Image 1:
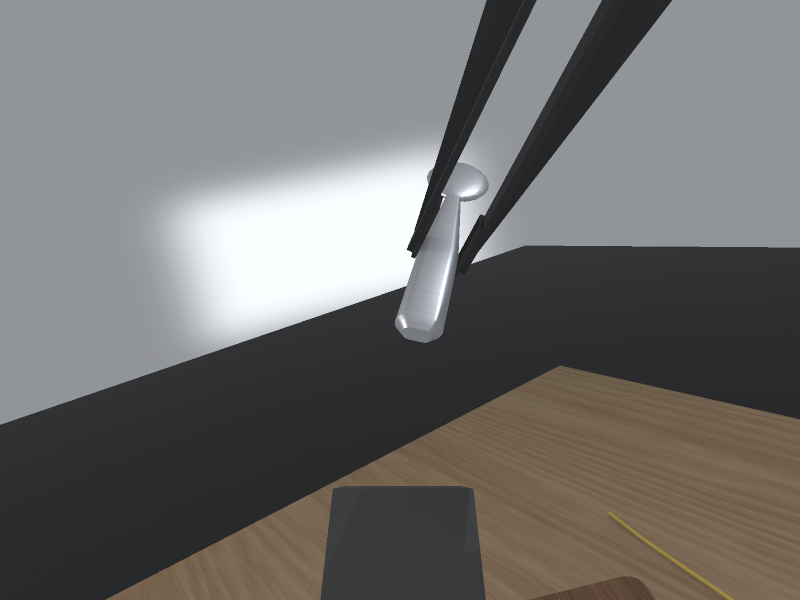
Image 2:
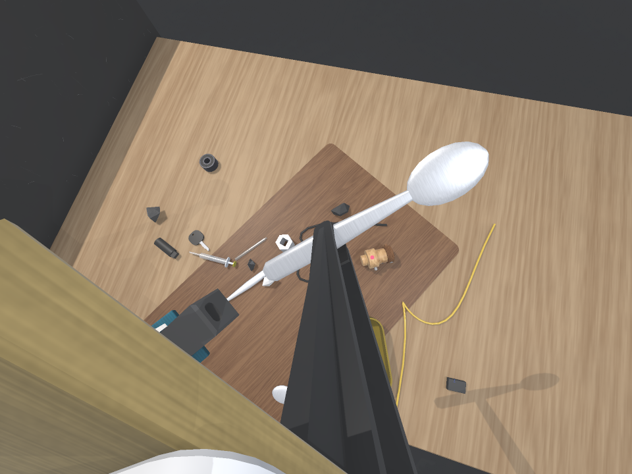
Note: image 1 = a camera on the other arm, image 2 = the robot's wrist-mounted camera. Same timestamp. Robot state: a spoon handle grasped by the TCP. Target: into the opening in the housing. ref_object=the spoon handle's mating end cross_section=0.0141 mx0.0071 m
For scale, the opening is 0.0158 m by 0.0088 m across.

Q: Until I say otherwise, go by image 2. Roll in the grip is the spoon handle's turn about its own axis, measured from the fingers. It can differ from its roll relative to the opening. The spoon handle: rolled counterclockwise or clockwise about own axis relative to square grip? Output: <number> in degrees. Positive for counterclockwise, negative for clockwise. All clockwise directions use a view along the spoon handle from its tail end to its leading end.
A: -14

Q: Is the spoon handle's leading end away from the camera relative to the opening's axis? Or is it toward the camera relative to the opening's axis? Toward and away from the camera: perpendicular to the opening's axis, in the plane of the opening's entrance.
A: Toward

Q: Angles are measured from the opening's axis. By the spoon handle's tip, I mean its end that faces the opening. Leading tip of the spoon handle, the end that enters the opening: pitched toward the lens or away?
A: Toward the lens

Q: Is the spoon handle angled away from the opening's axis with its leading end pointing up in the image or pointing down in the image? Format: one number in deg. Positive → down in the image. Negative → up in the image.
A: -10

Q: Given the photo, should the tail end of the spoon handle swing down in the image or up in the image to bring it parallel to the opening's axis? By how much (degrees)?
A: Up, 10°

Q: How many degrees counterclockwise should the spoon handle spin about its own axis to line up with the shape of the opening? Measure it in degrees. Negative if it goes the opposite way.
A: -8
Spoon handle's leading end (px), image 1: (416, 335)
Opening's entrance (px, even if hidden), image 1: (401, 509)
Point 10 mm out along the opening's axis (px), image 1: (401, 469)
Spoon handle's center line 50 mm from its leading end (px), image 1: (439, 251)
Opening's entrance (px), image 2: (213, 311)
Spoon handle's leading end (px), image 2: (266, 274)
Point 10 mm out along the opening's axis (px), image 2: (222, 304)
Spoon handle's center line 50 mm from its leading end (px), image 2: (334, 237)
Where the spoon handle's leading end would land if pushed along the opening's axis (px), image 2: (215, 317)
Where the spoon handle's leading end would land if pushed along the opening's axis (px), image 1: (421, 504)

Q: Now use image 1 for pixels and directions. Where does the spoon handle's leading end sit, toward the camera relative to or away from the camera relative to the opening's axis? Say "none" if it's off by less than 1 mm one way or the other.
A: Toward

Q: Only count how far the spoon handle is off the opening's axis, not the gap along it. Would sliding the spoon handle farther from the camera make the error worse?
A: No

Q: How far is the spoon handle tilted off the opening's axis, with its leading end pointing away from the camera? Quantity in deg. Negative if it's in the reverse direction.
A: -4

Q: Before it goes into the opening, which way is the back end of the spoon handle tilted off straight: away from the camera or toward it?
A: The back end is tilted 4° away from the camera.
